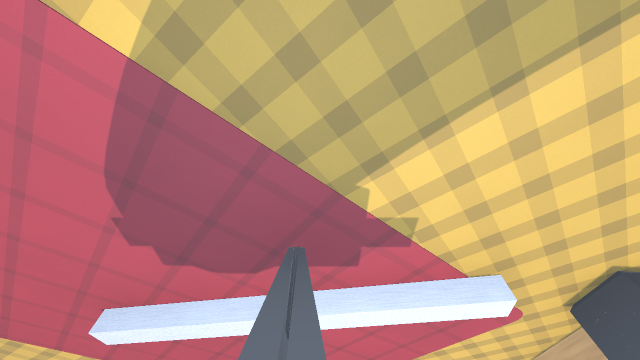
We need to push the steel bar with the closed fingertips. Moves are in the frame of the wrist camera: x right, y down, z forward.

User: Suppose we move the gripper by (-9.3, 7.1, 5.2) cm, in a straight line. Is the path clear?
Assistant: No.
